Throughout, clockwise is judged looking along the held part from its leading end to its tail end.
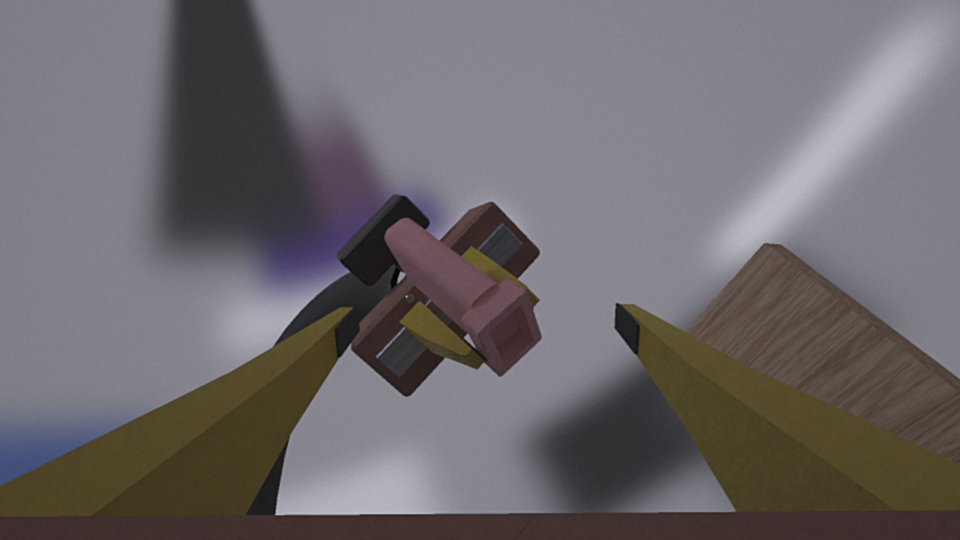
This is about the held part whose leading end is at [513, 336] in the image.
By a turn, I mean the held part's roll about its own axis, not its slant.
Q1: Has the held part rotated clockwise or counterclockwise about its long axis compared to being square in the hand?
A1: Clockwise
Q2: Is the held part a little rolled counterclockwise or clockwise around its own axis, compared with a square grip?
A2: Clockwise
